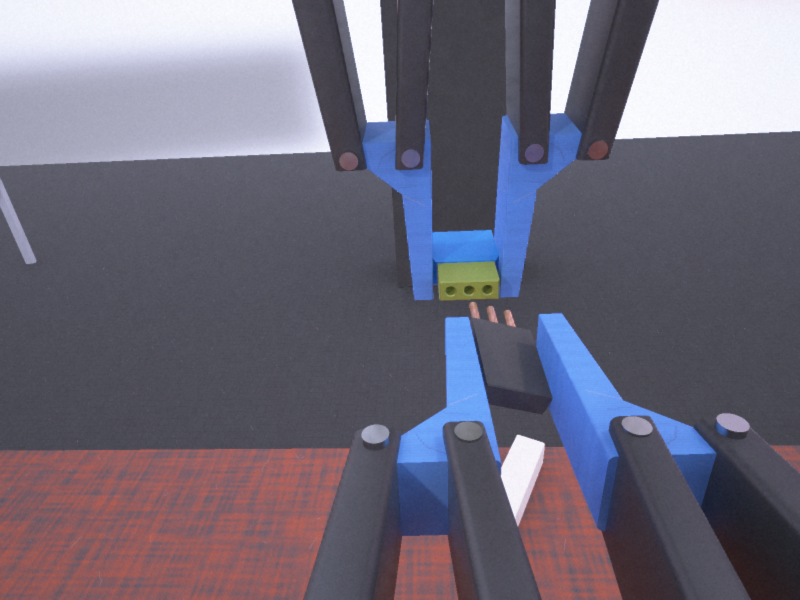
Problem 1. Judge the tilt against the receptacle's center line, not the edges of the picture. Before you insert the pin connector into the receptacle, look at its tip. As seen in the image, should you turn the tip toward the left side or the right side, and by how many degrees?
The right side, 2 degrees
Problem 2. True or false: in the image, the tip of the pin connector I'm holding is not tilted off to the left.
False
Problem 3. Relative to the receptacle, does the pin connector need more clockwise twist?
No.
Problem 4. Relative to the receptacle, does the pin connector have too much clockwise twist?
Yes.
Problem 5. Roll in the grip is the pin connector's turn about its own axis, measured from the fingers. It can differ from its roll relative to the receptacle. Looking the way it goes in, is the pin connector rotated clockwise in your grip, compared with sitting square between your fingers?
Yes
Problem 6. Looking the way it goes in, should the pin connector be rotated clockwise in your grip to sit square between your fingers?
No
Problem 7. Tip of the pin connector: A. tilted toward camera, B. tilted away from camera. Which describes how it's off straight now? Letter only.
A
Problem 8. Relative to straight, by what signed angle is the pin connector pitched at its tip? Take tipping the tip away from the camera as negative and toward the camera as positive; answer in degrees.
+5°
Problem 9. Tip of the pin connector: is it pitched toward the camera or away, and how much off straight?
Toward, 5°
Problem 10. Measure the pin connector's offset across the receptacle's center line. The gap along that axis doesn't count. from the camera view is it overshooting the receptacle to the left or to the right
to the right
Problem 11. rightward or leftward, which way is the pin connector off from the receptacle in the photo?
rightward
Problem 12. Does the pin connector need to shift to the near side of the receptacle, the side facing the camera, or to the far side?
near
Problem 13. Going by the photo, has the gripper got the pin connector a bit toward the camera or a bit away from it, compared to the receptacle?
A bit away from the camera, 4.5 mm.
